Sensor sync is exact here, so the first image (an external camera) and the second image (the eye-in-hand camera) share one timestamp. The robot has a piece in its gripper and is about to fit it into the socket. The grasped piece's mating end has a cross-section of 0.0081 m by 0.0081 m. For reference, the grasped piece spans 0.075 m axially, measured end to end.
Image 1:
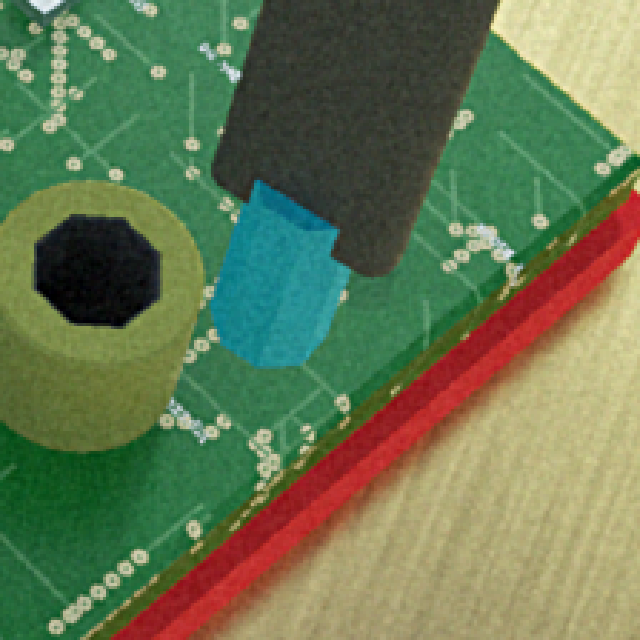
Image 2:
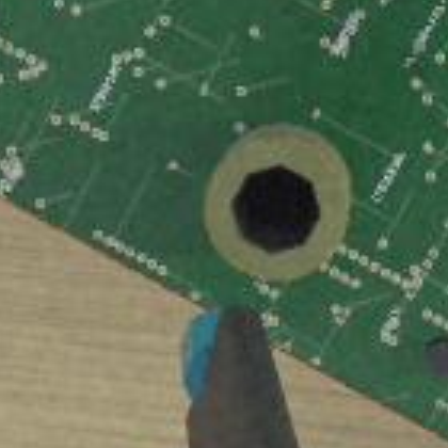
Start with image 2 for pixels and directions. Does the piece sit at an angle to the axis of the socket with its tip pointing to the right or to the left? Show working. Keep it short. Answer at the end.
Tip at [219, 343]
30 mm back along its center line: [232, 415]
If it were straight, that would be at [191, 415]
The difference has a component of 40.6 px to the right
At about 10.53 px/mm, that's 40.6 / 10.53 = 3.9 mm
Its back end leans asin(3.9 / 30) = 7° that way, so its tip points to the left
So: left

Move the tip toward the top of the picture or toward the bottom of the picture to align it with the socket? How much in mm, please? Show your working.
Tip at [219, 343], socket at [275, 209]
Gap along the axis ≈ 10.2 mm
Pushed straight in, it lands at [226, 323]
Its miss has a component of 113.9 px toward the bottom of the picture
Scale that way ≈ 8.46 px/mm
Offset = 113.9 / 8.46 = 13.5 mm
So: 13.5 mm up
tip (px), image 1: [266, 323]
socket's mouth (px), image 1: [97, 270]
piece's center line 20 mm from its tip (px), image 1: [325, 154]
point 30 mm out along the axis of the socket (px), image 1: [150, 57]
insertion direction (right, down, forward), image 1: [-0.04, 0.54, 0.84]
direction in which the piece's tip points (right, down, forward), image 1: [-0.08, 0.63, 0.77]
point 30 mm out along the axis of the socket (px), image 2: [258, 256]
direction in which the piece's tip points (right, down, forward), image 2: [-0.10, -0.16, 0.98]
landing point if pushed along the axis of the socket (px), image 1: [243, 387]
